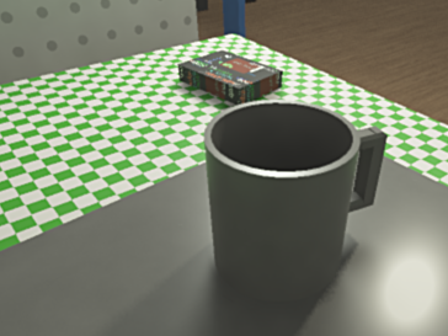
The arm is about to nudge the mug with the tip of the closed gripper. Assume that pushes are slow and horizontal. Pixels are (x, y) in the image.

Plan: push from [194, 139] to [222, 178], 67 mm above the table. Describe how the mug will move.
It slides, and turns counterclockwise by about 25° (seen from above).
